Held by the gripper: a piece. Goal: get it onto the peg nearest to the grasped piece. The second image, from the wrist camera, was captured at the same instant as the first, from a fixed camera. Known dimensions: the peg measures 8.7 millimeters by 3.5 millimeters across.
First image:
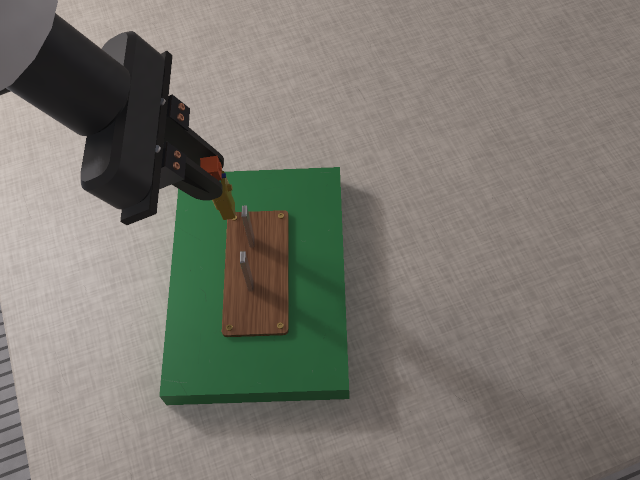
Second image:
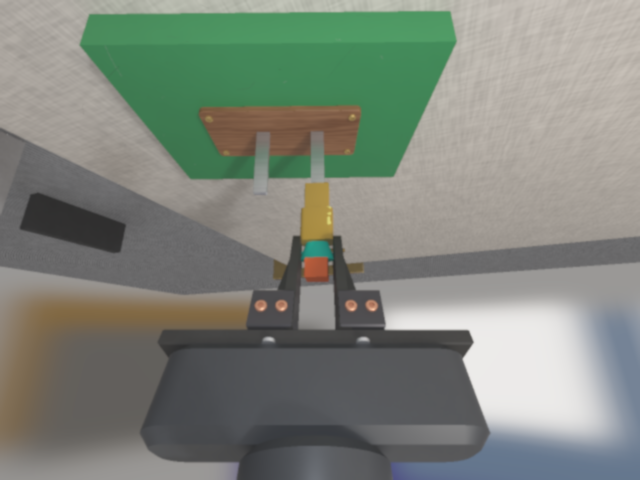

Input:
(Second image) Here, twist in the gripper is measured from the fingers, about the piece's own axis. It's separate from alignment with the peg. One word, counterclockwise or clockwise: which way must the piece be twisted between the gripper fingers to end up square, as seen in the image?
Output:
clockwise

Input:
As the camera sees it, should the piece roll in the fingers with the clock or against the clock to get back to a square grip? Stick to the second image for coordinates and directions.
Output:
with the clock

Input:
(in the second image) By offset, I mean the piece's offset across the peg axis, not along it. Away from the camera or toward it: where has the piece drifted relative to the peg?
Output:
Toward it

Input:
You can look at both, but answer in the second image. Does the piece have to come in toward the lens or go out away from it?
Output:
out

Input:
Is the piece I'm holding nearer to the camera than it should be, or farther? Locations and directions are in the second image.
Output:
It's nearer than it should be.

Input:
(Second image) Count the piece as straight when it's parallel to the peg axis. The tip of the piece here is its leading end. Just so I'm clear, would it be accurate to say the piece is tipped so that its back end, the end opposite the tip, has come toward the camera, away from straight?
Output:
Yes

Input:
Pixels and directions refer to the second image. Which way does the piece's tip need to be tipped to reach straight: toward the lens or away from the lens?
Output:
Toward the lens, by 4°.

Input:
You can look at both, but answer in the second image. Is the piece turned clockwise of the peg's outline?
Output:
No.

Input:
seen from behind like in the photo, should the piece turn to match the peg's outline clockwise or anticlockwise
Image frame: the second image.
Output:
clockwise
